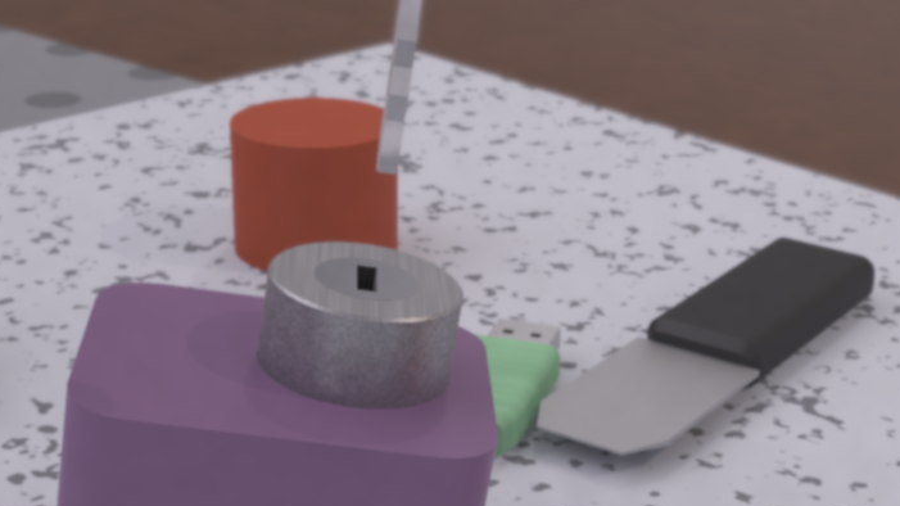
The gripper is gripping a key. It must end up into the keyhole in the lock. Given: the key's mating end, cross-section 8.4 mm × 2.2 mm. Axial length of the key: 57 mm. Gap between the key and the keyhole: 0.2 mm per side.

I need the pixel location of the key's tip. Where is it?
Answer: (386, 171)
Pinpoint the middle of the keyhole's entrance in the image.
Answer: (366, 278)
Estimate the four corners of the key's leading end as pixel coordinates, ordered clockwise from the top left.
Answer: (376, 168), (395, 171), (396, 174), (377, 171)
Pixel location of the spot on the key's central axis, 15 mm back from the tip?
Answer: (404, 43)
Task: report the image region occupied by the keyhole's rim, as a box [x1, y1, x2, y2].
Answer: [356, 265, 377, 292]
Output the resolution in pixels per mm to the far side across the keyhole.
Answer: 2.8
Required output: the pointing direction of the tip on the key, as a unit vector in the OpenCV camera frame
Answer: [-0.16, 0.96, 0.23]
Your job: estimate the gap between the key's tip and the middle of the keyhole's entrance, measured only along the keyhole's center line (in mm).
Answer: 25 mm
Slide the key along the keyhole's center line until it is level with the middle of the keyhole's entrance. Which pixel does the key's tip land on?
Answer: (357, 362)
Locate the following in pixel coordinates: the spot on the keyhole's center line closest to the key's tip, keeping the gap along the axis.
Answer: (393, 103)
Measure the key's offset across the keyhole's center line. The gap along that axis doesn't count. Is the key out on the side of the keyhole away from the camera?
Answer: No
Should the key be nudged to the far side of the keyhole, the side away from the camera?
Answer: Yes
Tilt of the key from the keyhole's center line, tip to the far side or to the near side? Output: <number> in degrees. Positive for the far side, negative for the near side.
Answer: -11
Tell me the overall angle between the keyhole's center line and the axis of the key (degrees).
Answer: 11 degrees
